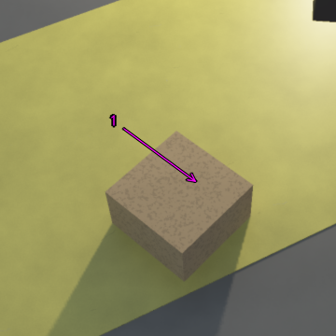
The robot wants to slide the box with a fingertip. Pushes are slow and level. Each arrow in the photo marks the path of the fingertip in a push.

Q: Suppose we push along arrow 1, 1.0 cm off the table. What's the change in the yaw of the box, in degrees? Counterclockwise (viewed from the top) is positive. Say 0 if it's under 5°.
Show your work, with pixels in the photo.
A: The push goes from (123, 128) to (195, 181).
In the photo, it goes mostly right.
The center of mass is at (180, 204). Projected to the push's height, it's at (180, 212).
The push's line passes above the center of mass.
Pushing right, above the center of mass, turns it clockwise.
Answer: -33
